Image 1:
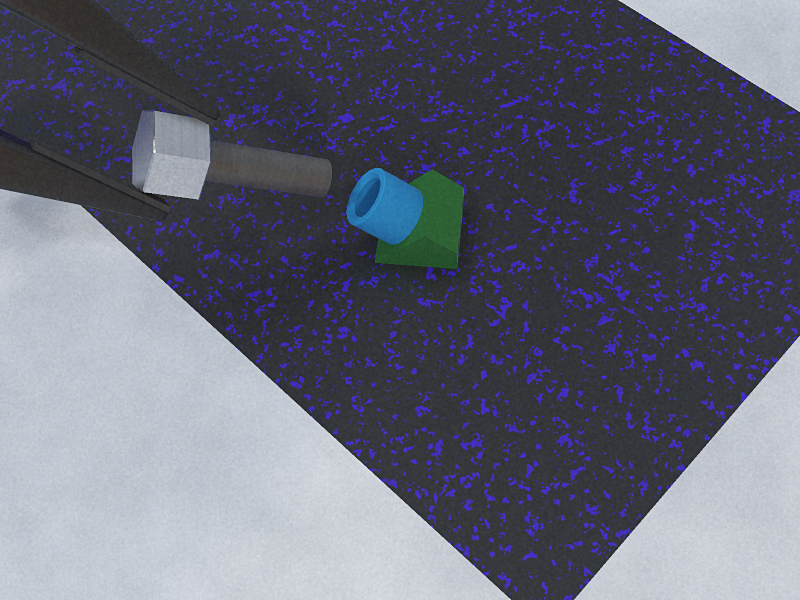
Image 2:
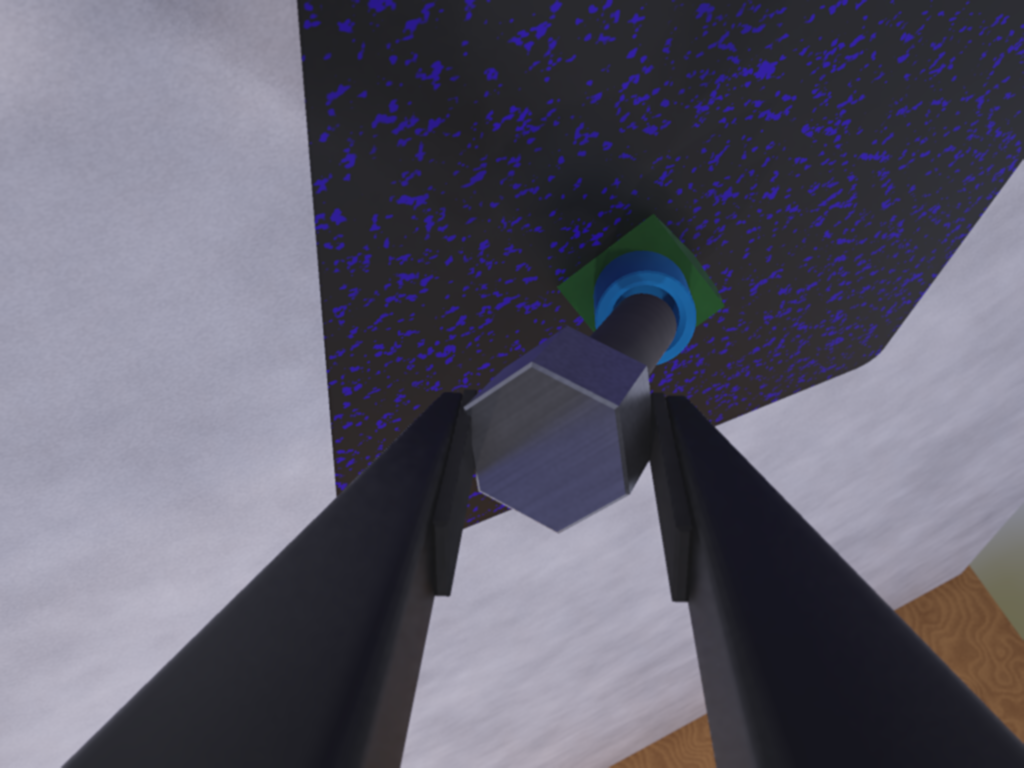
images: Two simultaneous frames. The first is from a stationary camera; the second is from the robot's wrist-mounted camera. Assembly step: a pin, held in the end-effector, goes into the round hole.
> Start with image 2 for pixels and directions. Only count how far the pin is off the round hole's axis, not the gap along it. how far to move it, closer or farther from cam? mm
farther, 3.9 mm
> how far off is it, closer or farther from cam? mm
closer, 3.9 mm
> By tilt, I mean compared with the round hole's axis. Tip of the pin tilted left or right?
Right
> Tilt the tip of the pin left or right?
Left
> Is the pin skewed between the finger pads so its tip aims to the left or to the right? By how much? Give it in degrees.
right, 17.7°
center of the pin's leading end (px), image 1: (323,178)
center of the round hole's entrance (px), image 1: (364,195)
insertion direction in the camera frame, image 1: [0.77, 0.37, 0.52]
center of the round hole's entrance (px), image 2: (645,319)
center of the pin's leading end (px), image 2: (644,324)
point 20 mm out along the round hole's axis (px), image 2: (652,353)
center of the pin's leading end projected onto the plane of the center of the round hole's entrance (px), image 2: (639,302)
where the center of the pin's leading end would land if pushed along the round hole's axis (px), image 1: (358,196)
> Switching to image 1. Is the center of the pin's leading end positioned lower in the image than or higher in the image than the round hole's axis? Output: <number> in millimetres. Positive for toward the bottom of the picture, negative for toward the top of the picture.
1.2
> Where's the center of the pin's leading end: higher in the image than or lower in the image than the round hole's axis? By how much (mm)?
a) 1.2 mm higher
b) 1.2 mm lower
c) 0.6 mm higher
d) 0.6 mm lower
b
